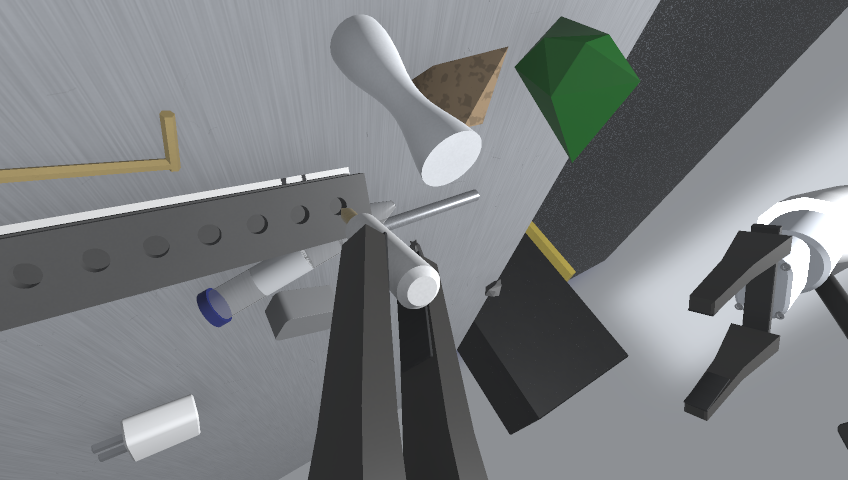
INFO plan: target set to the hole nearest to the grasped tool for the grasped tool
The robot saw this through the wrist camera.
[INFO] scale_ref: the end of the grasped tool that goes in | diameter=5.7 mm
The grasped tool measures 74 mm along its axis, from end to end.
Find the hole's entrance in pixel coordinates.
(338, 206)

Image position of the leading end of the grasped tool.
(342, 208)

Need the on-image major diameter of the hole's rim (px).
18 px

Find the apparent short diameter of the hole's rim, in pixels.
17 px

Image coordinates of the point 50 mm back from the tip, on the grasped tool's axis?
(387, 255)

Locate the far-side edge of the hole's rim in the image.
(346, 207)

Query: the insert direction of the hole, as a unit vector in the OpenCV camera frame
[-0.55, -0.13, 0.82]

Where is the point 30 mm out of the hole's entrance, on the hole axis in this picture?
(368, 210)

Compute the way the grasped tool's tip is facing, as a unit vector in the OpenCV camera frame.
[-0.44, -0.34, 0.83]

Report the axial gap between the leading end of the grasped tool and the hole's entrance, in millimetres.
11.7 mm

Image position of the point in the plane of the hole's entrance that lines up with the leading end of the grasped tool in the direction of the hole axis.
(331, 207)

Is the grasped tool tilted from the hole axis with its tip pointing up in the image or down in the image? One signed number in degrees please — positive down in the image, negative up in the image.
-13

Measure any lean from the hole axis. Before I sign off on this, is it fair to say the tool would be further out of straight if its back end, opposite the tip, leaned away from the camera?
No

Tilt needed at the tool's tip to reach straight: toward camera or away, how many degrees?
Toward, 4°

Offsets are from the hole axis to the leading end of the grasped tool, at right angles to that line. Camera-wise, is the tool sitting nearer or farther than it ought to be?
nearer

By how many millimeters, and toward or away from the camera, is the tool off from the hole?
2.9 mm toward the camera.
